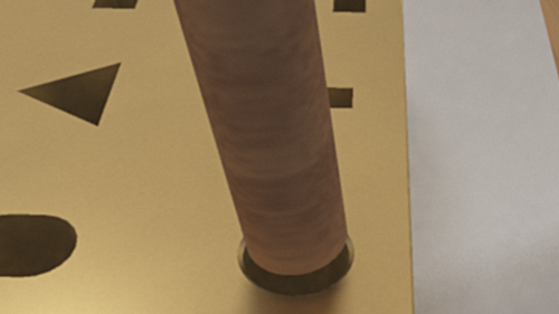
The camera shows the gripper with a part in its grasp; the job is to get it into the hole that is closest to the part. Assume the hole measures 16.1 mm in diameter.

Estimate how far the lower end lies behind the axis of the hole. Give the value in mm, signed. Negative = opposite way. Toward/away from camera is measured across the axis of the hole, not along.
0.1
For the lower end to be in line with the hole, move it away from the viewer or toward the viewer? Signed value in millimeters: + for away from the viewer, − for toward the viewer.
-0.1
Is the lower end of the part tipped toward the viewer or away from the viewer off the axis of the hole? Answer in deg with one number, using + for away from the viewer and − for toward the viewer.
3.3
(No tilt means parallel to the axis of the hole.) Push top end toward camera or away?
away
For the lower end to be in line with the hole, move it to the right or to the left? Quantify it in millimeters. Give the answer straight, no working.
0.2 mm left
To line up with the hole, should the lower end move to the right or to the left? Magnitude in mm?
0.2 mm left
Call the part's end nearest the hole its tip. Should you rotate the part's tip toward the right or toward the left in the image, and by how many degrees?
Toward the left, 6.7°
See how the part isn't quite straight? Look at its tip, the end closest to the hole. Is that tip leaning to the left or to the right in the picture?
Right
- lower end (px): [296, 235]
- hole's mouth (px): [295, 252]
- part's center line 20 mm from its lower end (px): [273, 131]
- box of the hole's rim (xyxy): [242, 215, 349, 292]
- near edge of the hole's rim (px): [297, 292]
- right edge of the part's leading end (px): [347, 229]
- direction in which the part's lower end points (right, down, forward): [0.12, 0.60, 0.79]
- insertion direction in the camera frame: [0.01, 0.65, 0.76]
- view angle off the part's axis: 42.6°
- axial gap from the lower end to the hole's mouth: 3.5 mm
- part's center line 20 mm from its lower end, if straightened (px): [291, 123]
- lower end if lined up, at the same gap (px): [295, 235]
